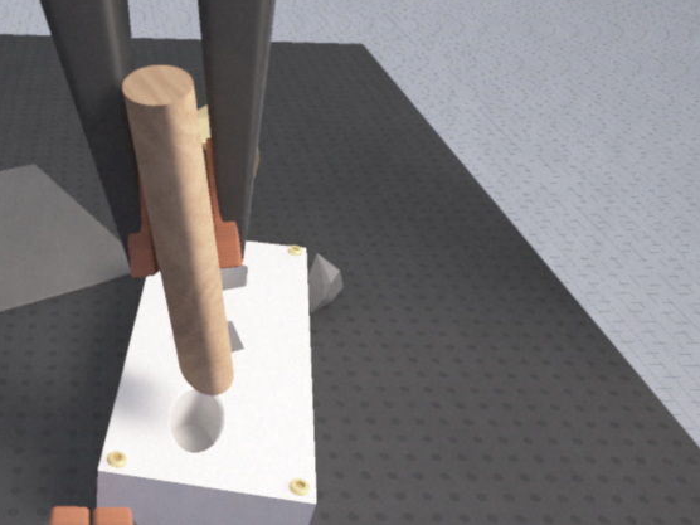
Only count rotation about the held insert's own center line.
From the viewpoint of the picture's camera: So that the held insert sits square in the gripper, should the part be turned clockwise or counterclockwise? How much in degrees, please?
20° clockwise
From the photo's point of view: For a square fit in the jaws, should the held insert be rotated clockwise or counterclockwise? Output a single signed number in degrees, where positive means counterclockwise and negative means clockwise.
-20
